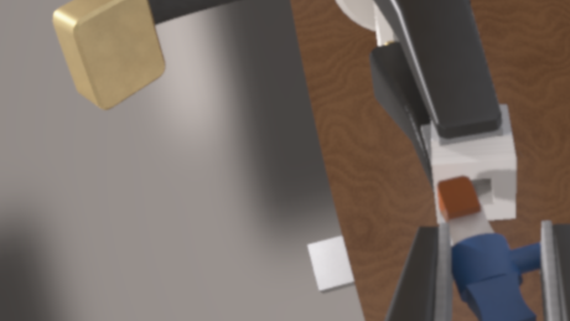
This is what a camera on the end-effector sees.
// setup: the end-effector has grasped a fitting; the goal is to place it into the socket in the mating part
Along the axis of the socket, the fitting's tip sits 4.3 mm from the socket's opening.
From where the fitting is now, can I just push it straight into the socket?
No. Swing the fitting's rear end 13° left and 6° to the near side, pivoting on its tip. Move the fitting 5.9 mm right and 6.8 mm to the far side. Then slide it straight in.
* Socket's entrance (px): (475, 192)
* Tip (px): (451, 186)
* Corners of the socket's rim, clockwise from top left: (456, 180), (493, 177), (493, 204), (458, 206)
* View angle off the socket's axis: 43°
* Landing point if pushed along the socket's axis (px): (450, 174)
